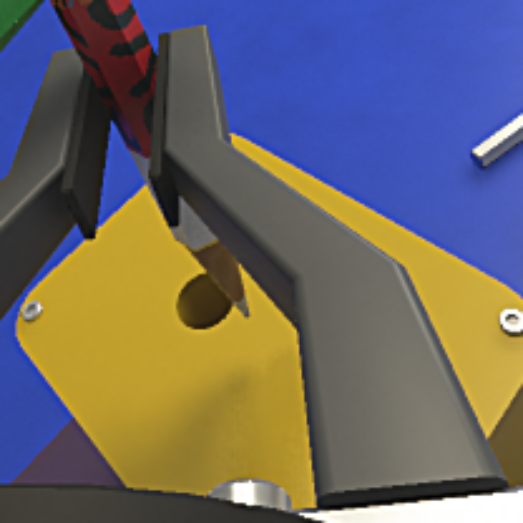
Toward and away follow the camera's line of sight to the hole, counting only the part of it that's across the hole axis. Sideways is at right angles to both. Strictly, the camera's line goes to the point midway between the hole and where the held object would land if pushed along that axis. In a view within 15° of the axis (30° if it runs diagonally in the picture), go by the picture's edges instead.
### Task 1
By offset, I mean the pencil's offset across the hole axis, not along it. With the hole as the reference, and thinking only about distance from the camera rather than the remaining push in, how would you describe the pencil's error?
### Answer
Closer to the camera than the target

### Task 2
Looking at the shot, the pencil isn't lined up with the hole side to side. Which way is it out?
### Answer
Right

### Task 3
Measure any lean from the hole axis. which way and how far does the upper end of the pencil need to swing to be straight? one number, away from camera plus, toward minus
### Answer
-4°
